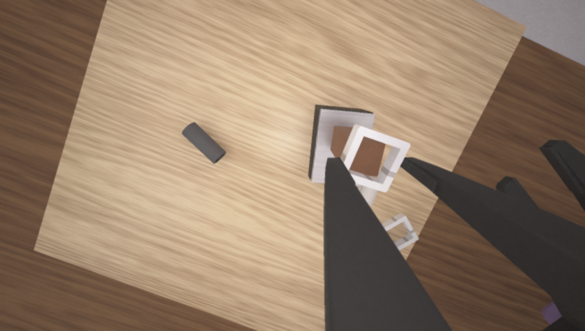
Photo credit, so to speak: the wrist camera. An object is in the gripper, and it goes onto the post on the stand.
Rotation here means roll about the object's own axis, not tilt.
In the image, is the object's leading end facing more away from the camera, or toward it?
away
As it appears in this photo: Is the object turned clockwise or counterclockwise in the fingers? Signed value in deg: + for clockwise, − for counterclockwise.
19
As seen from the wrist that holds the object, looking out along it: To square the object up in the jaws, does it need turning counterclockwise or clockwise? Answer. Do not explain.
counterclockwise
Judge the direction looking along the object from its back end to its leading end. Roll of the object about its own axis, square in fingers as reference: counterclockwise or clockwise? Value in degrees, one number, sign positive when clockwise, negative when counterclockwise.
19
